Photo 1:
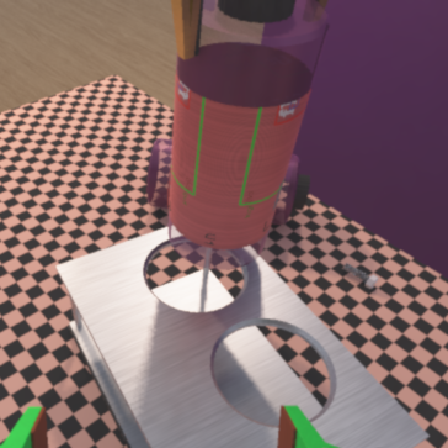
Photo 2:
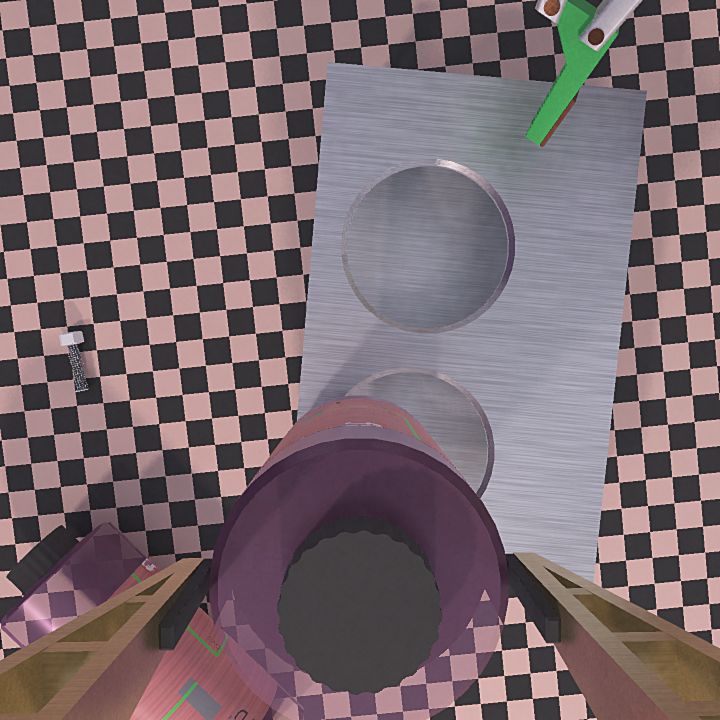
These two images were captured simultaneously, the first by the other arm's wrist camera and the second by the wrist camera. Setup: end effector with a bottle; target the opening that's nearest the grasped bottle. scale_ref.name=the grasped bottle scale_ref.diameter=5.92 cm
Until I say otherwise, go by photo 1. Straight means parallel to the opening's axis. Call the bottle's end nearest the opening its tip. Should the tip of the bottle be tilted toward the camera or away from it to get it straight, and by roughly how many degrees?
Toward the camera, 2°

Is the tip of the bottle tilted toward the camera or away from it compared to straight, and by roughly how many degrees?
Away from the camera, 2°

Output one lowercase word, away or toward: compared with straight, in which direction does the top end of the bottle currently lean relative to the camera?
toward

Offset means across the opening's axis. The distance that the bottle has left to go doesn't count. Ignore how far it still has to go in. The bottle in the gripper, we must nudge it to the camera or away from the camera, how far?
To the camera, 17.5 mm.

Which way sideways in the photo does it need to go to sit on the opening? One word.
left
